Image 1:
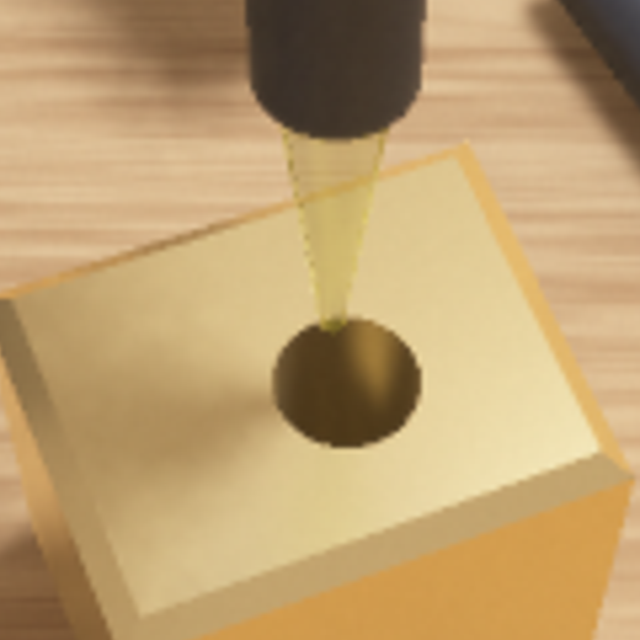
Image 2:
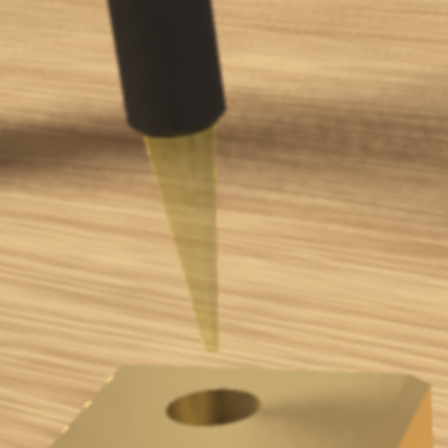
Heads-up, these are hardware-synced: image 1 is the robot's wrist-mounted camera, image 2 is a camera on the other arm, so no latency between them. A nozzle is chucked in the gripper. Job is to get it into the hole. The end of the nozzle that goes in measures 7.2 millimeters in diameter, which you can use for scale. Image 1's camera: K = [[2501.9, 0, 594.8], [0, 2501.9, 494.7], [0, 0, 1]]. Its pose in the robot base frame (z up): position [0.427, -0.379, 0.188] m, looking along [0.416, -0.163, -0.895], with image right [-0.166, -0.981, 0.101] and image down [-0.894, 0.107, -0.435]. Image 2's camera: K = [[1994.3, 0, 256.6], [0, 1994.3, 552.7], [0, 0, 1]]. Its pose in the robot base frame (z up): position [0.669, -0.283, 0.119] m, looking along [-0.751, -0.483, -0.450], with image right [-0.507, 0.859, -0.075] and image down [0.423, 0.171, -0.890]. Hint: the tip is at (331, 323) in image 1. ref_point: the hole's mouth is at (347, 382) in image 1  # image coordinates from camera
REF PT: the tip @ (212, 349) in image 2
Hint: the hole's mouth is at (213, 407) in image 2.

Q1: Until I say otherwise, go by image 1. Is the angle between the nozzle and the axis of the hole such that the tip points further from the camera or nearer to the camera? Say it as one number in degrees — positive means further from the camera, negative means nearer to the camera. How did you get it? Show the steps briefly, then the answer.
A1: Tip at (331, 323)
20 mm back along its center line: (334, 129)
If it were straight, that would be at (333, 152)
The difference has a component of 23.4 px further from the camera
At about 14.42 px/mm, that's 23.4 / 14.42 = 1.6 mm
Its top leans asin(1.6 / 20) = 5° that way, so its tip points nearer to the camera
=> -5

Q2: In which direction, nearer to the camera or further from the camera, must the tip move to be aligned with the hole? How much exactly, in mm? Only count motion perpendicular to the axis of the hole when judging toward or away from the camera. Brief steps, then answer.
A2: Image 1: tip at (331, 323), hole at (347, 382)
Image 2: tip at (212, 349), hole at (213, 407)
Let g be the gap along the axis, d the offset away from image 1's camera, and s the offset to the right in image 1
s ≈ -1.1 mm
In image 1 it looks 3.8 mm out along the axis: 0.48 g + 0.88 d + 0.01 s = 3.8
In image 2 it looks 5.9 mm out along the axis: 0.92 g - 0.28 d + 0.25 s = 5.9
Solving: g = 6.9 mm, d = 0.6 mm
=> nearer, 0.6 mm
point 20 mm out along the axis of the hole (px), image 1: (351, 224)
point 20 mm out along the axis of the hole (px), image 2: (196, 224)
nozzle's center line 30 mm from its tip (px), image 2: (169, 65)
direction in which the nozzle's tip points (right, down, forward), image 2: [0.13, 0.86, 0.50]
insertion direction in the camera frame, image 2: [0.08, 0.89, 0.45]
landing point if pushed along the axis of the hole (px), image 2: (217, 411)
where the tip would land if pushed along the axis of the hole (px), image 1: (330, 374)

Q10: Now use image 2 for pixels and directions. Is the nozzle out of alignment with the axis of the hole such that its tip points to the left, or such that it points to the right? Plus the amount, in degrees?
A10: right, 3°
